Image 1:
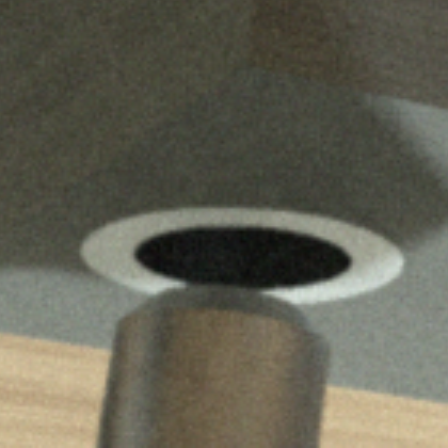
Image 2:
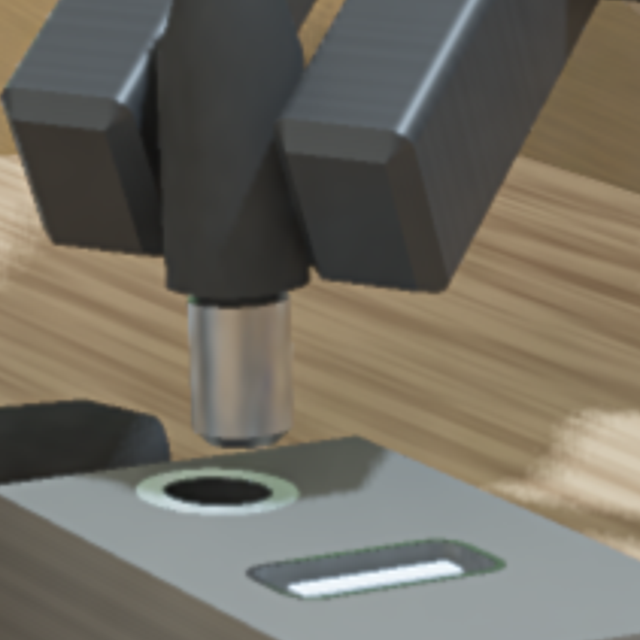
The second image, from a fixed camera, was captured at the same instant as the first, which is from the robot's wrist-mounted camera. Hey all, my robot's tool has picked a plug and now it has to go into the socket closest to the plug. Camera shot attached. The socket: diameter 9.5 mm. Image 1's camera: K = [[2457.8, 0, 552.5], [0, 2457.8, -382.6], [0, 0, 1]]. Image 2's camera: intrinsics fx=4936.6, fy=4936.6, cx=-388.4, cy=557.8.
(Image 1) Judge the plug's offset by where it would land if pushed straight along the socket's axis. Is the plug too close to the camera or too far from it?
Too close
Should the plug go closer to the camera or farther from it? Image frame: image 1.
Farther
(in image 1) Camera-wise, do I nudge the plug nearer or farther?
farther
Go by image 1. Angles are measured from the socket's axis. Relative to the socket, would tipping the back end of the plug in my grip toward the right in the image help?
Yes
